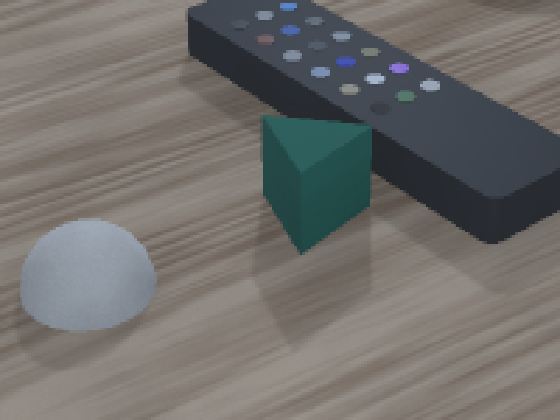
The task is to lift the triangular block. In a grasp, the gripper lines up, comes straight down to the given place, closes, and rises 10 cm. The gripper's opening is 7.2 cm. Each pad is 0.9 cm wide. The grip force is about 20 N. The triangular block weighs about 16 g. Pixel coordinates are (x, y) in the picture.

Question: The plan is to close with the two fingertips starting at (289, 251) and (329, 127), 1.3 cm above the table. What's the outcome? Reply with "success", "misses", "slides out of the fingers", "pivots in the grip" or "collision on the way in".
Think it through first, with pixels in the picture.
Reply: Way in: clear.
The fingers overlap it by 1.8 cm from their tips.
Width at the pads: 3.0 cm
Once gripped, the pads press on it head-on.
Weight: about 16 g
Center of mass: (311, 178), 0.6 cm horizontally from the middle of where it's gripped
The pads can hold that.
Answer: success
